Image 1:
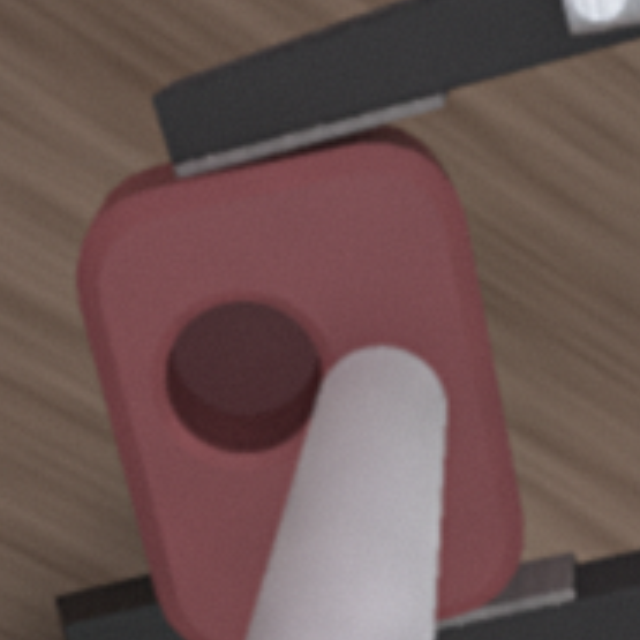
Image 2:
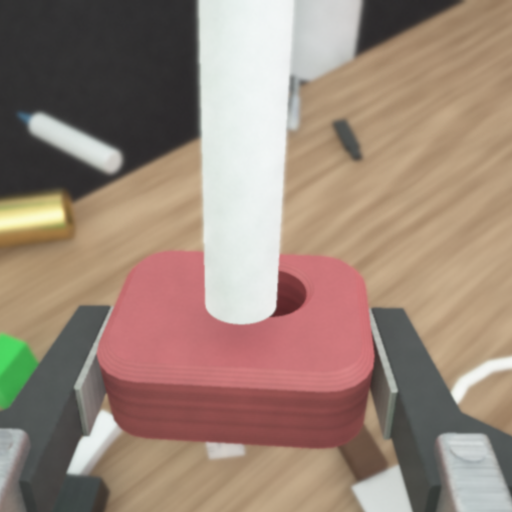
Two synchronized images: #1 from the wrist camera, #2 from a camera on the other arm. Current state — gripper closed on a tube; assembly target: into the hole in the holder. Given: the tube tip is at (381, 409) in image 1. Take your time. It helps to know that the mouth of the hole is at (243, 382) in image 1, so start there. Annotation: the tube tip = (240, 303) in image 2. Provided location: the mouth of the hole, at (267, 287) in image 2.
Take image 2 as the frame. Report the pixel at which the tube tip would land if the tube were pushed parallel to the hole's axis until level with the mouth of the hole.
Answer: (241, 329)
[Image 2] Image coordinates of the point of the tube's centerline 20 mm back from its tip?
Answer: (242, 188)
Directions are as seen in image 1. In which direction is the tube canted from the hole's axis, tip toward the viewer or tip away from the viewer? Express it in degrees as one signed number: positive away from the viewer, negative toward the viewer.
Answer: +1
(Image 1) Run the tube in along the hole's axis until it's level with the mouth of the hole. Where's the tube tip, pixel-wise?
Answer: (378, 393)
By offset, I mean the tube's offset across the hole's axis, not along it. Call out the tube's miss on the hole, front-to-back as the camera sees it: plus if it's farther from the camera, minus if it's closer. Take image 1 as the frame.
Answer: +2.1 mm
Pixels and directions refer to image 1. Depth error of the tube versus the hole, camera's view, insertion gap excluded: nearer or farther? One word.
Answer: farther
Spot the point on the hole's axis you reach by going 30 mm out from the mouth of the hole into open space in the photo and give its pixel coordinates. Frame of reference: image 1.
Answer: (240, 482)
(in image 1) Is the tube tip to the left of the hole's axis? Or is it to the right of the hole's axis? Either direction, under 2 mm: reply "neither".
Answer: Right
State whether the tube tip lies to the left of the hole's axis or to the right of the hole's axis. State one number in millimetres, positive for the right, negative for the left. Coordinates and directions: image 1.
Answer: +12.2
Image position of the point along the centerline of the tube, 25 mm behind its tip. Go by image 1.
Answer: (367, 493)
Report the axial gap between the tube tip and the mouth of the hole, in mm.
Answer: 5.6
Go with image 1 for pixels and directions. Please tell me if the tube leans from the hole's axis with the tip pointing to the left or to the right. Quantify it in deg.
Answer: 6 degrees right
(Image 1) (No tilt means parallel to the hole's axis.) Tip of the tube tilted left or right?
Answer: Right
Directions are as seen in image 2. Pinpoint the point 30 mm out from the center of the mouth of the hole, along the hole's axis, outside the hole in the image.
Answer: (268, 131)
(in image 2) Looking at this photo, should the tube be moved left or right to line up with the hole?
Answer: It should be moved right.
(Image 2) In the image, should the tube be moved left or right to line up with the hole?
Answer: Right
